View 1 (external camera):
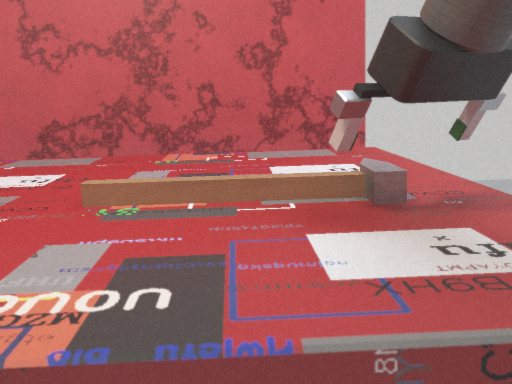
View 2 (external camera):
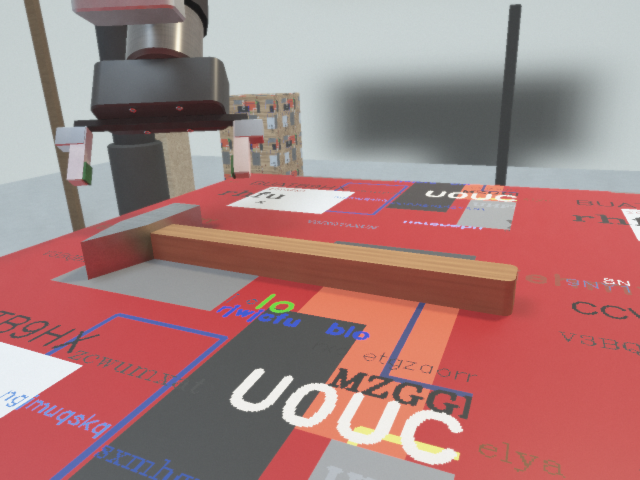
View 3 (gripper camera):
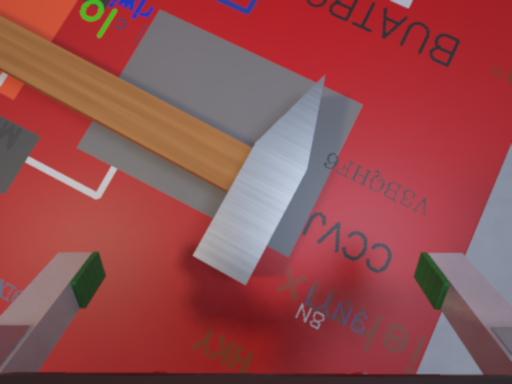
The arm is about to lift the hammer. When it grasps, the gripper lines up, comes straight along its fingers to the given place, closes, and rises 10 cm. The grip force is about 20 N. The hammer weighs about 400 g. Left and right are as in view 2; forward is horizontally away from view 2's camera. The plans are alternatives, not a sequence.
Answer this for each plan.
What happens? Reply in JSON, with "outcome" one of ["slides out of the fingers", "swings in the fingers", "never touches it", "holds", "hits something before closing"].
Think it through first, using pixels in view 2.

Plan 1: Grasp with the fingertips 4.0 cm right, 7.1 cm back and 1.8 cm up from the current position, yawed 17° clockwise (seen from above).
Open fingertips: [108, 170] and [269, 172]
Their height above the table: 6.3 cm
Way in: clear.
Between the pads: nothing. They close 6.1 cm to the side of it.
Answer: {"outcome": "never touches it"}

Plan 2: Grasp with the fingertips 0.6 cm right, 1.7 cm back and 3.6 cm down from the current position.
Open fingertips: [94, 236] and [240, 229]
Their height above the table: 0.9 cm
Way in: clear.
The fingers overlap it by 2.3 cm from their tips.
Width at the pads: 3.5 cm
Once gripped, the pads press on it head-on.
Weight: about 400 g
Center of mass: [171, 236]
The pads can hold that.
Answer: {"outcome": "holds"}
